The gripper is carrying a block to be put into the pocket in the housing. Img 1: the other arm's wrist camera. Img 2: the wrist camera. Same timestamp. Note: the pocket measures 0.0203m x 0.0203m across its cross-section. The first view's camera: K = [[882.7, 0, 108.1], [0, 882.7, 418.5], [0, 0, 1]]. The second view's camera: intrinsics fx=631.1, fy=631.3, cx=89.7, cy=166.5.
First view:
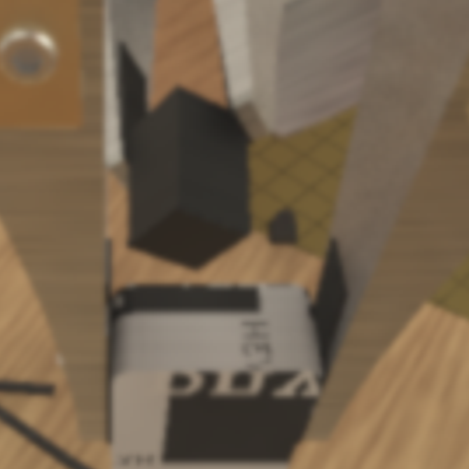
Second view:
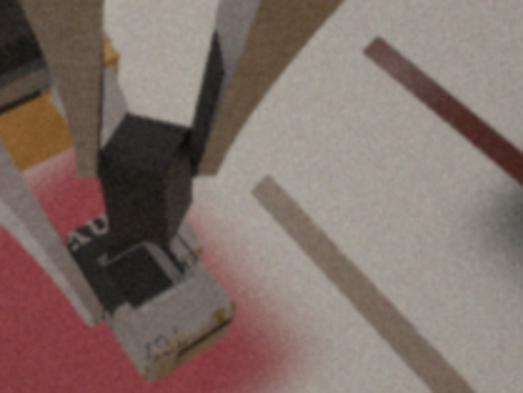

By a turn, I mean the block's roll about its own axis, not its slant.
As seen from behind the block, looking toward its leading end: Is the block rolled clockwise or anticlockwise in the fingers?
Clockwise

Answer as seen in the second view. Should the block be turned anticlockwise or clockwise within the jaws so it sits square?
Anticlockwise

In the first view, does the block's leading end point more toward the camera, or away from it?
Toward
